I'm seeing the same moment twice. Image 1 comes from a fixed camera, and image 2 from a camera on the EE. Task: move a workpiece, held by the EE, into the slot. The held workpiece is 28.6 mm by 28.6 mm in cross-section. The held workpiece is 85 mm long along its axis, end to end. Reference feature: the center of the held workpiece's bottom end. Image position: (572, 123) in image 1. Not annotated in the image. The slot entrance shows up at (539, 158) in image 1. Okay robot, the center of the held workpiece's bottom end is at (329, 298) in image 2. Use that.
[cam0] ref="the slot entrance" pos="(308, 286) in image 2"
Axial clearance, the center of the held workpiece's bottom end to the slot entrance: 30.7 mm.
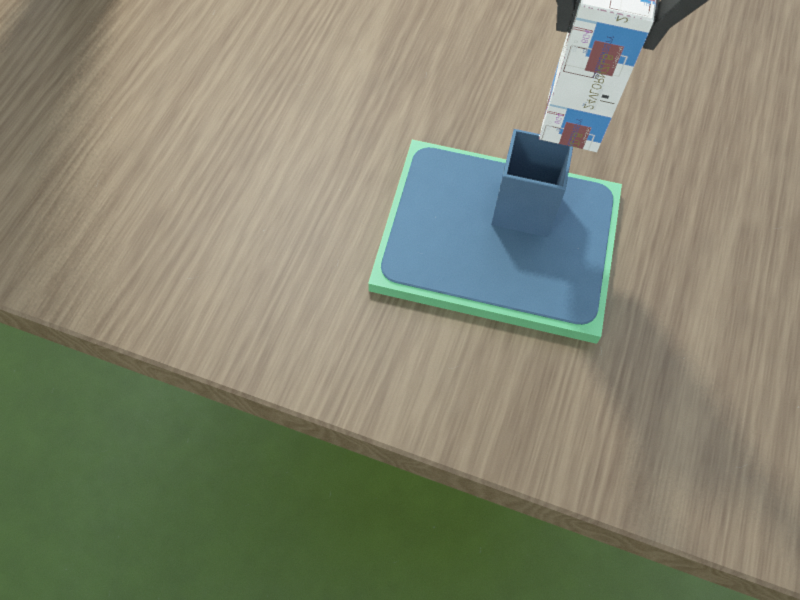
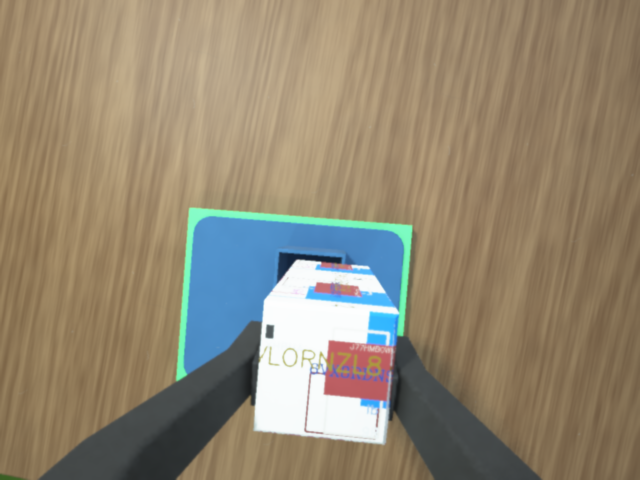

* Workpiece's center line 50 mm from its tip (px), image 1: (598, 50)
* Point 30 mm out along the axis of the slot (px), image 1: (550, 120)
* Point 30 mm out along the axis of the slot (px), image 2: (303, 295)
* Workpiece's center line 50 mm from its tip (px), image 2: (327, 331)
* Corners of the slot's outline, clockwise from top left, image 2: (279, 252), (342, 257), (337, 320), (274, 315)
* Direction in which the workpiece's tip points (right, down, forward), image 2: [0.03, -0.06, 1.00]
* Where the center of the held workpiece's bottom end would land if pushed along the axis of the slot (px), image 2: (330, 288)
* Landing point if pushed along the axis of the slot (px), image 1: (558, 162)

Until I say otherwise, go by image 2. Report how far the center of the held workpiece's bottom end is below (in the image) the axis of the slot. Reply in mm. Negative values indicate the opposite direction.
1.1

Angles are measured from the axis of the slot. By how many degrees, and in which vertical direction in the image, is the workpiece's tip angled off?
2° up

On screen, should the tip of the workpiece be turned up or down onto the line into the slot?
down

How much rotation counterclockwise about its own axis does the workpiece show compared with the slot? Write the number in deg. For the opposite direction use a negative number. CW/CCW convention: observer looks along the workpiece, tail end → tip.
-1

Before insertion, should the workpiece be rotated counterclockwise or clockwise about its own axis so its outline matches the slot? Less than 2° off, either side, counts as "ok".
ok

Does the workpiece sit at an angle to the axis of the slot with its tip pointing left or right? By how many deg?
0°

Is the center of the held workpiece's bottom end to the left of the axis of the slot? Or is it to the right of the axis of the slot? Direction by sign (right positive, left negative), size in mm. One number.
10.5

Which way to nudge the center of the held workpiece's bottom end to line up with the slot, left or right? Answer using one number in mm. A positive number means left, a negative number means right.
10.5
